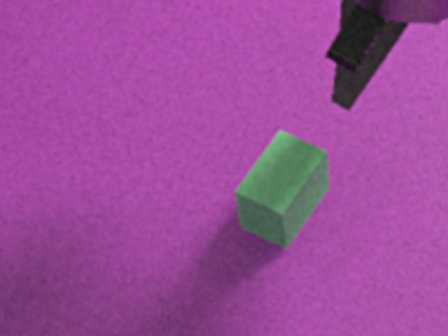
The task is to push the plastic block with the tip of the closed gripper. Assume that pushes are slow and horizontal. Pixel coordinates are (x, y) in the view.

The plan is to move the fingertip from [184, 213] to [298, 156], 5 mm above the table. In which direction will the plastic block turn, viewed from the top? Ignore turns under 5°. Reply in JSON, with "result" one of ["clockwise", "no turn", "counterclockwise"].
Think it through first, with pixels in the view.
In the view, it goes mostly right.
The center of mass is at [283, 189]. Projected to the push's height, it's at [284, 200].
The push's line passes above the center of mass.
Pushing right, above the center of mass, turns it clockwise.
Answer: {"result": "clockwise"}
